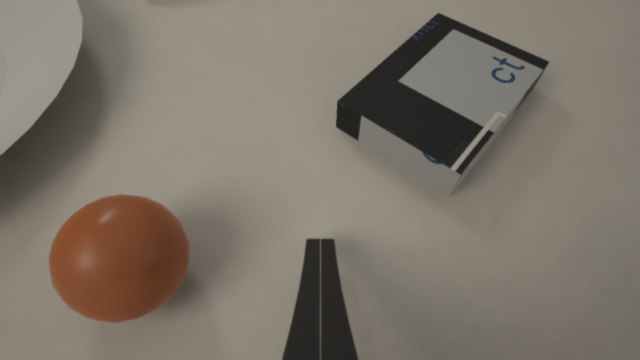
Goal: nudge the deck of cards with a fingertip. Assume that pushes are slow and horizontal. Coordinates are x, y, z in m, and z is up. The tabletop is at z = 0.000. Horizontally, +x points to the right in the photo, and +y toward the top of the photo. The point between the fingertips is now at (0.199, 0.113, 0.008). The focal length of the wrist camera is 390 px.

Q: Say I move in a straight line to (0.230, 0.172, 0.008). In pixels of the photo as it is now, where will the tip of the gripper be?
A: (391, 119)

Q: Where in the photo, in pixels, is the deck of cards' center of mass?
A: (442, 94)

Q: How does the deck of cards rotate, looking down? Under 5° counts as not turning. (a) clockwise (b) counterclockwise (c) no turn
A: a
